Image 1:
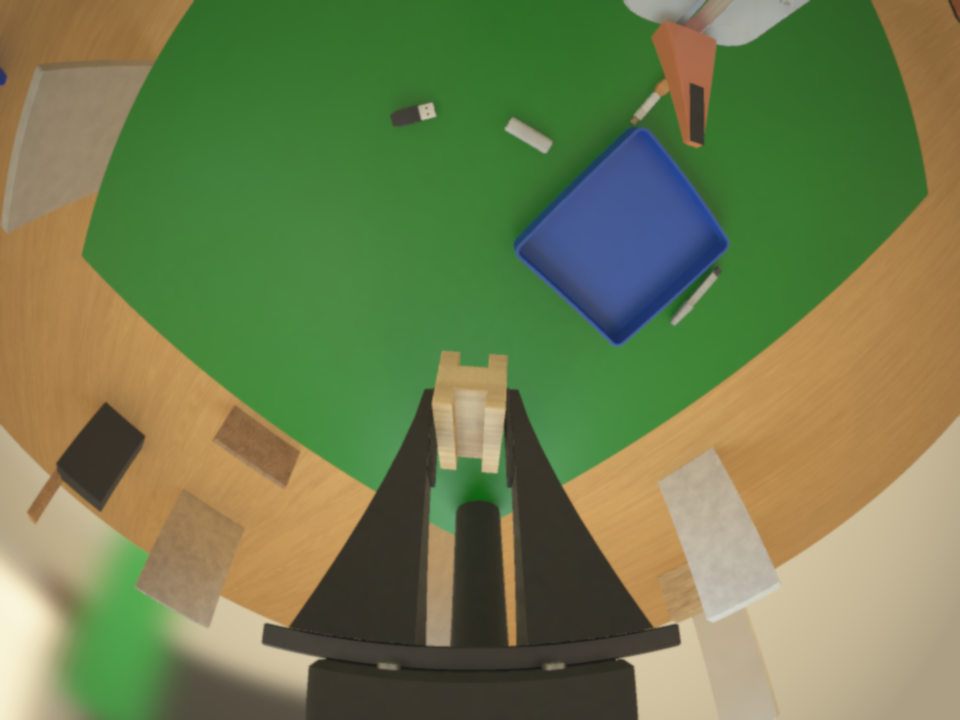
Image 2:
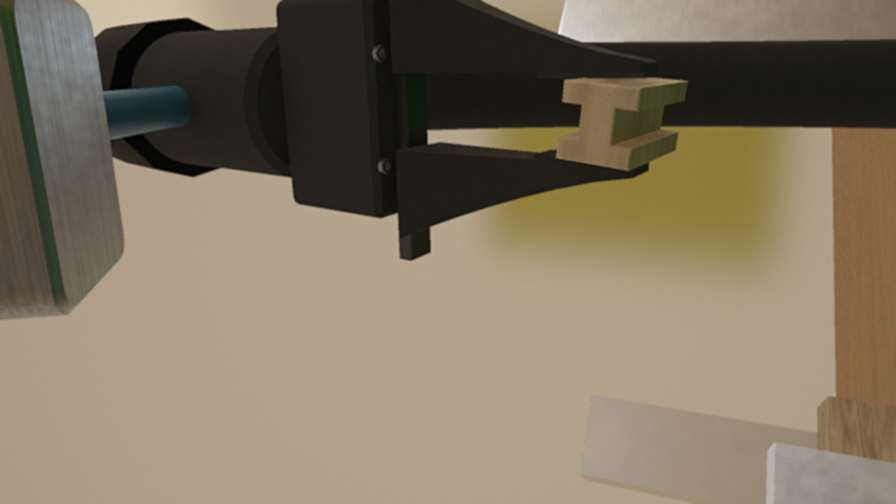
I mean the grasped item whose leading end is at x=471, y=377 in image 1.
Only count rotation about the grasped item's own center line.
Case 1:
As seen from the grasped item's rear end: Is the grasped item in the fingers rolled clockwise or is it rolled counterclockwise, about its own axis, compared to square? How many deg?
Counterclockwise, 5°
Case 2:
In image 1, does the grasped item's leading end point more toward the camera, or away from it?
Toward
